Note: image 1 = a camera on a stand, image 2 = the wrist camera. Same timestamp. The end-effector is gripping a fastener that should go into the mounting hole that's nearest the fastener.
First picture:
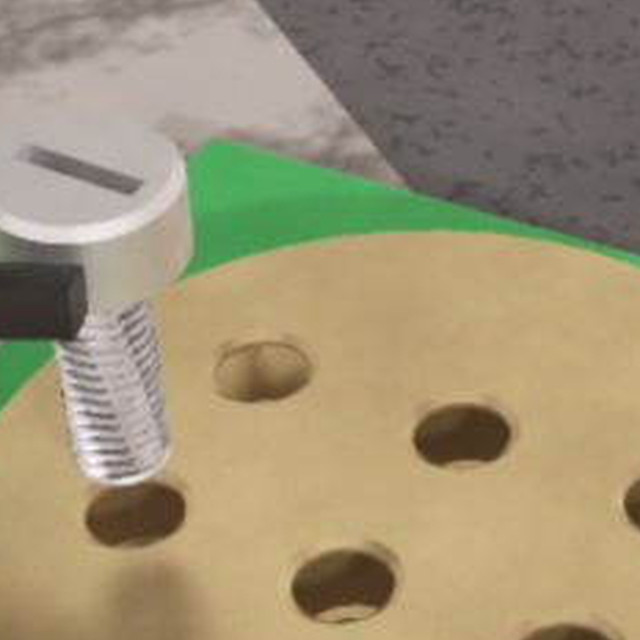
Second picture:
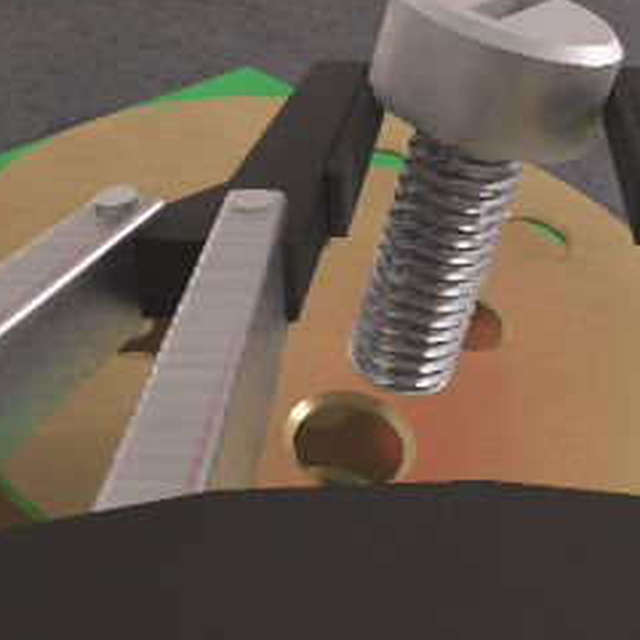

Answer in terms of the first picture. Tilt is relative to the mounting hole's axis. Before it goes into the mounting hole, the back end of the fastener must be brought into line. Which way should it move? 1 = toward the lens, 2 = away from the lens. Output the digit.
2

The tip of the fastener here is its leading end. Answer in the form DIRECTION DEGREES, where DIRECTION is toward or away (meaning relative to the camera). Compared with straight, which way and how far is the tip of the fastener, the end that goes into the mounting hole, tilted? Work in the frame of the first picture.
away 2

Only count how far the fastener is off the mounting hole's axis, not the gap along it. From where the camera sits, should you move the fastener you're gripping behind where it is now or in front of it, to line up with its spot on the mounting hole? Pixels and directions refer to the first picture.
Behind

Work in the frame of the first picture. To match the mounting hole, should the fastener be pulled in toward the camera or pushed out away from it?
Pushed out

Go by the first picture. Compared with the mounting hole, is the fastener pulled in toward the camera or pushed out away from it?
Pulled in

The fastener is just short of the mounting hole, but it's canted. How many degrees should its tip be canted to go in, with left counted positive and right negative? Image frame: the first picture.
-2°

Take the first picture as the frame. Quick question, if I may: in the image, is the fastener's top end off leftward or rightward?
It is off 2° rightward.

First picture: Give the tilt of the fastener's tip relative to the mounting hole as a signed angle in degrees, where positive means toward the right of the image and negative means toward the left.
-2°
